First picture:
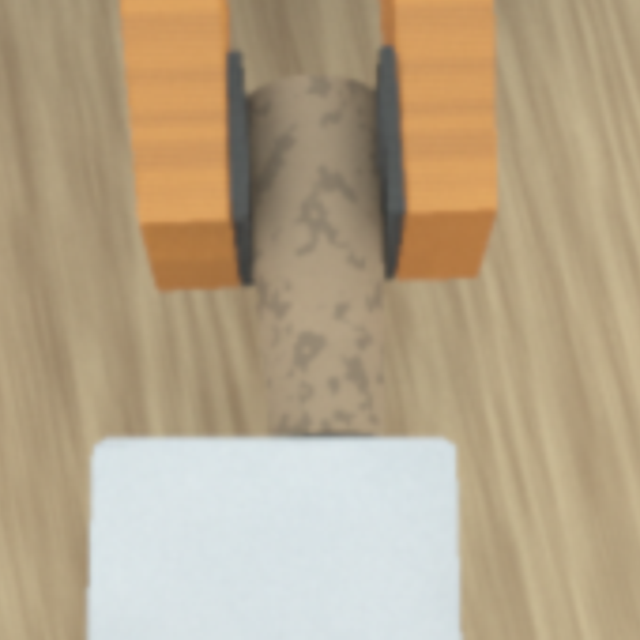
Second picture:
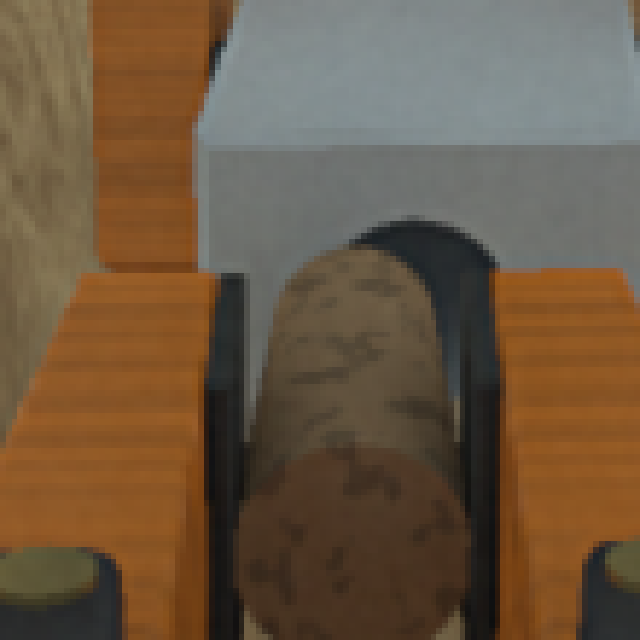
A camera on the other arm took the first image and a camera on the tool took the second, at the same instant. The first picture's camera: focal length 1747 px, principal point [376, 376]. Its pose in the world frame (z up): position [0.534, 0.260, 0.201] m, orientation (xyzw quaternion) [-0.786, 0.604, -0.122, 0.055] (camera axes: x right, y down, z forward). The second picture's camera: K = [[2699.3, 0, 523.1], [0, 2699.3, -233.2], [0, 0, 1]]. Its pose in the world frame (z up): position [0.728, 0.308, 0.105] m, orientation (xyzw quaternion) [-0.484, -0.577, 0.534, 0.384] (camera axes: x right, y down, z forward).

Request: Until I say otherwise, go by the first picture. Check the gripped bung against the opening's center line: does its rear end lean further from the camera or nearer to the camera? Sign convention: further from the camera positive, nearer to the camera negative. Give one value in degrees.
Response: +1

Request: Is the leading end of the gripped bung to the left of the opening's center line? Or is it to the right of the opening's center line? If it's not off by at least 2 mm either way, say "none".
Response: Right

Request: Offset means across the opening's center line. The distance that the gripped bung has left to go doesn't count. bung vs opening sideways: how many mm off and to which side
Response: 4 mm, right

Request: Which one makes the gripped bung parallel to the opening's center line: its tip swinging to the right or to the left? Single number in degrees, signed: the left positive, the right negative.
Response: +2

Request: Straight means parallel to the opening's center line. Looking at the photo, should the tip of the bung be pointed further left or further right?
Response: It should be pointed further left.
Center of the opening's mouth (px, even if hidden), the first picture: [285, 465]
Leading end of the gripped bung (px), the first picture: [328, 444]
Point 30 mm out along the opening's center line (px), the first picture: [285, 154]
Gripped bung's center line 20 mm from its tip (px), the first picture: [317, 236]
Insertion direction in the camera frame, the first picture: [0.01, 0.97, -0.25]
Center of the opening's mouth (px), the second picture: [414, 313]
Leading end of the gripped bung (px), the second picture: [353, 323]
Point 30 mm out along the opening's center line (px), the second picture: [402, 505]
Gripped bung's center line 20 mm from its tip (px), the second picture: [353, 450]
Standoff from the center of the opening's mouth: 2 mm
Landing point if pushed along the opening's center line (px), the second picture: [355, 313]
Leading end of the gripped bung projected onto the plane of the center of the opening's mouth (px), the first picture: [328, 465]
